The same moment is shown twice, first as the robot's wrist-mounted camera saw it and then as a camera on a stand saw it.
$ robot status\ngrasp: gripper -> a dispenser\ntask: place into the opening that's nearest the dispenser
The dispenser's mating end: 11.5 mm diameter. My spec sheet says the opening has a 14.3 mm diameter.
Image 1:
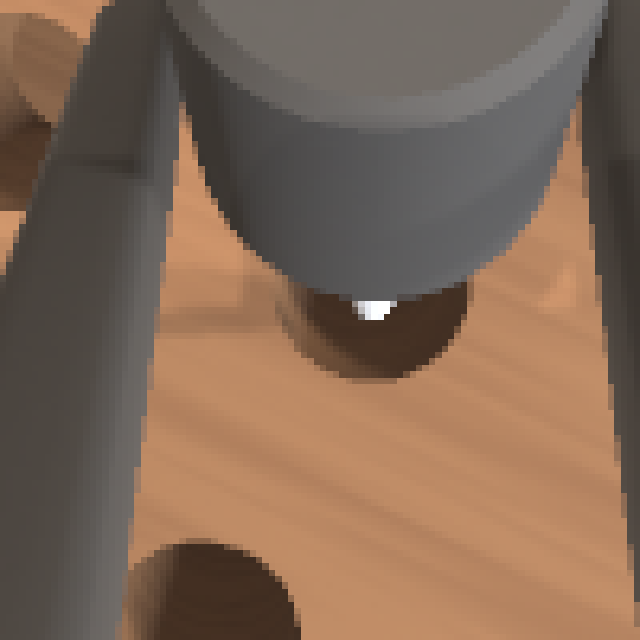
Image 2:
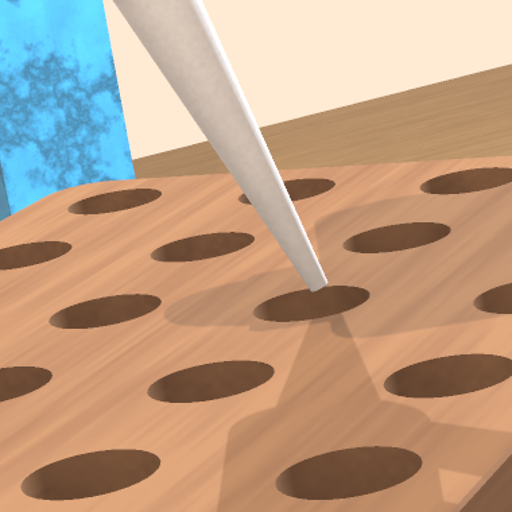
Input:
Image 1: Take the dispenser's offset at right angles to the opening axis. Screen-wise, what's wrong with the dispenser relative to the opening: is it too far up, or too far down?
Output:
It's too far down on the screen.

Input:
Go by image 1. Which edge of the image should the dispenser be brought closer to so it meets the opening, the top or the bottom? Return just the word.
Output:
top

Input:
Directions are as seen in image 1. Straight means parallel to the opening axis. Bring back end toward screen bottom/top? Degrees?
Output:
Toward screen bottom, 19.4°
